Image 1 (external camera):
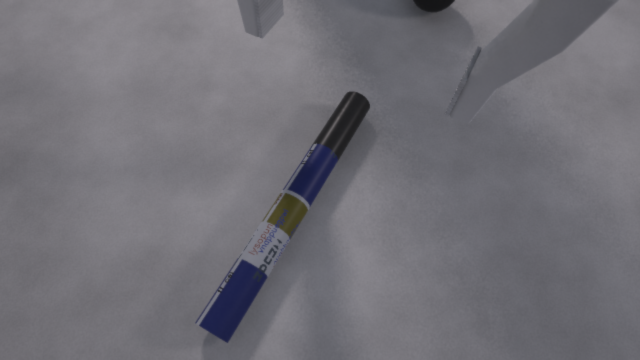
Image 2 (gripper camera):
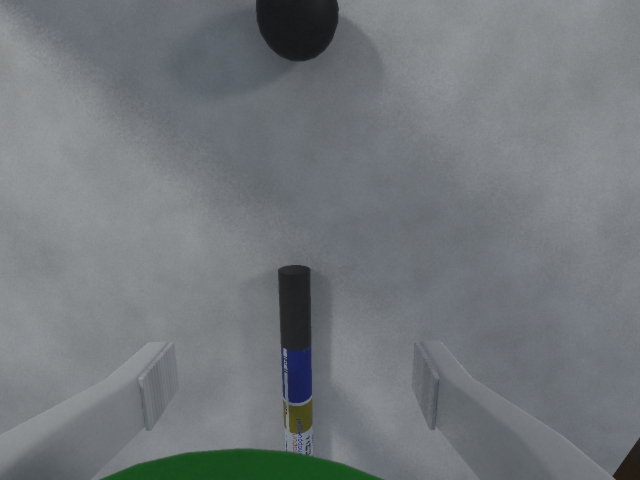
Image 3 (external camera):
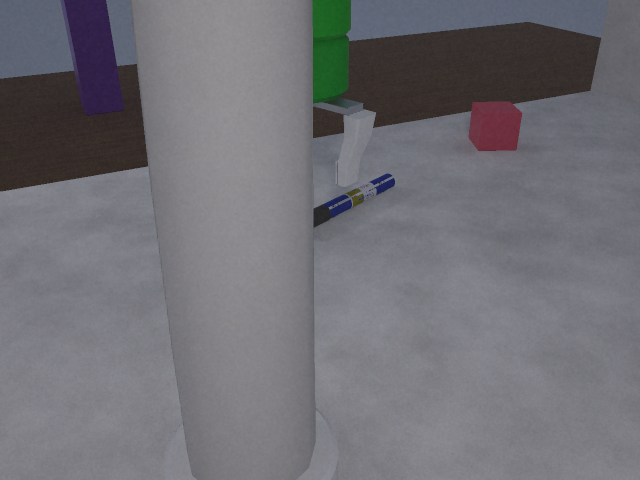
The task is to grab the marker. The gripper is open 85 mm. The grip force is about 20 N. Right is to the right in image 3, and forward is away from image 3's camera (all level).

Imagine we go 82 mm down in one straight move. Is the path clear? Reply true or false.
false
